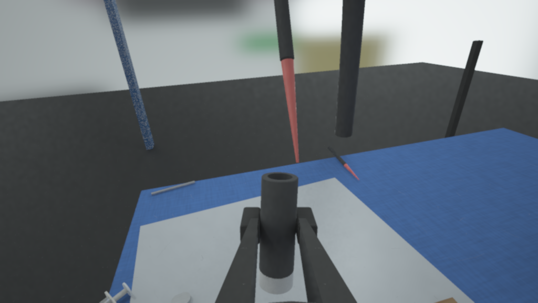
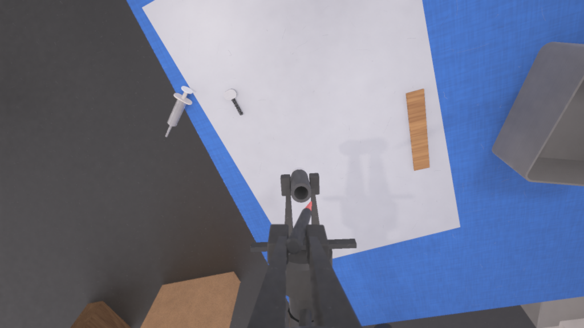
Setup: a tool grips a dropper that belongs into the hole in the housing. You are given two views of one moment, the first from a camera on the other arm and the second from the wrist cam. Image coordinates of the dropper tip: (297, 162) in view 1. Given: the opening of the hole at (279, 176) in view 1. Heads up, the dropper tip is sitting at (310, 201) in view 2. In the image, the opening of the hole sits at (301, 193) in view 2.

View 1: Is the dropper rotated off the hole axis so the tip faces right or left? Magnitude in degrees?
Right, 8°

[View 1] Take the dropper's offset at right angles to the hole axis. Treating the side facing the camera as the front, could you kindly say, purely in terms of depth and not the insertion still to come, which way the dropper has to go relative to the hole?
Toward the back

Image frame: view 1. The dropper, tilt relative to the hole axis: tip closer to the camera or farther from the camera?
Closer

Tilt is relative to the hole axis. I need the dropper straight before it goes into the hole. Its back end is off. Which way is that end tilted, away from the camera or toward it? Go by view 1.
Away from the camera.
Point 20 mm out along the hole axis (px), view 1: (281, 137)
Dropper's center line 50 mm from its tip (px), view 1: (287, 62)
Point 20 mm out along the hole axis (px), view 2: (302, 200)
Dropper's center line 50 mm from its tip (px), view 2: (306, 212)
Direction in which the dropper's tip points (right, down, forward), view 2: [0.13, -0.02, 0.99]
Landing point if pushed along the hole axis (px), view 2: (310, 198)
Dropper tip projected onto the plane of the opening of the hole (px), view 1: (296, 180)
